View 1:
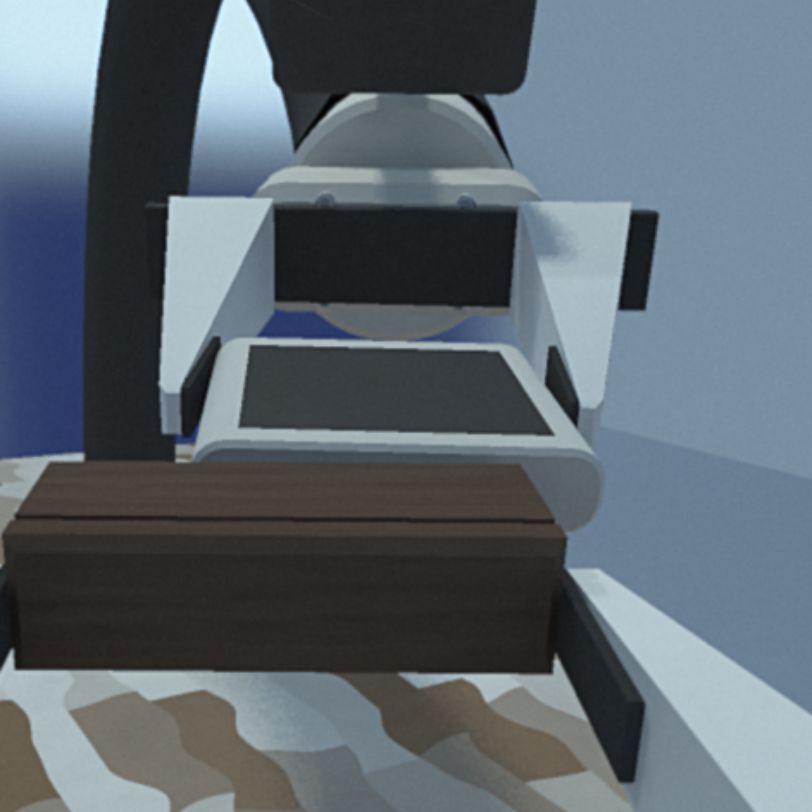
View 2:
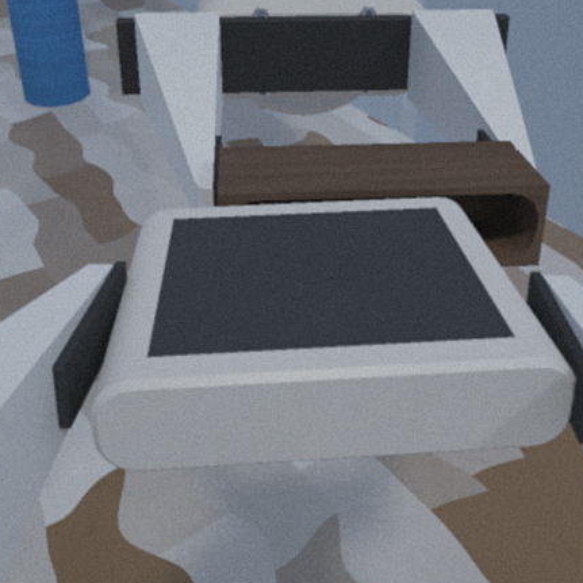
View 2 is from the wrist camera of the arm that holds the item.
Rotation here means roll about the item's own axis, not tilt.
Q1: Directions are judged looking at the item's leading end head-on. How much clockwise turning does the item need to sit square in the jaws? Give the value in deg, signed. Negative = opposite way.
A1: -2
